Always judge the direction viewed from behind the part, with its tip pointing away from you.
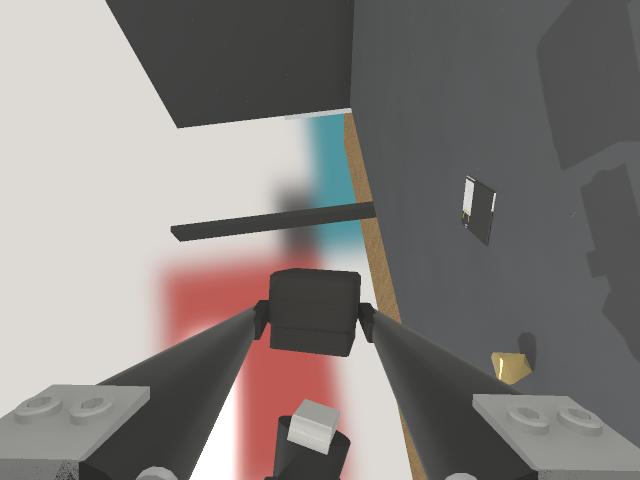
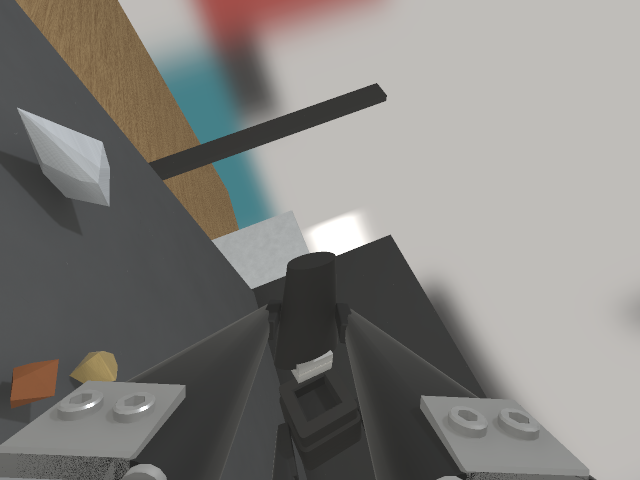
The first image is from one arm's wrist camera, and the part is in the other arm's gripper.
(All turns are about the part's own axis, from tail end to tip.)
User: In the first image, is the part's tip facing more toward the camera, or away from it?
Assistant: Toward
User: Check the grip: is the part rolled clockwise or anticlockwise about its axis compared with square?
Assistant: Anticlockwise
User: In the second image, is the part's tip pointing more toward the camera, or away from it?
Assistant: Away
